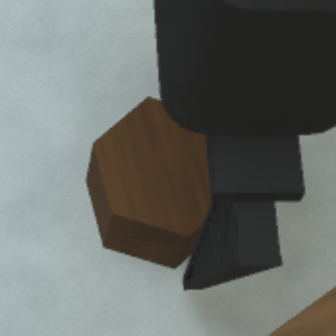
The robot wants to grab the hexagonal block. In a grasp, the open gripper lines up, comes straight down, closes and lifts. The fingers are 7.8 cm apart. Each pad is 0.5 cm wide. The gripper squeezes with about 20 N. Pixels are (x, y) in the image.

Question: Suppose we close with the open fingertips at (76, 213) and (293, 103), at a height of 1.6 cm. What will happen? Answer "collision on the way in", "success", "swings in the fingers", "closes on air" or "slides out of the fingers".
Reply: success
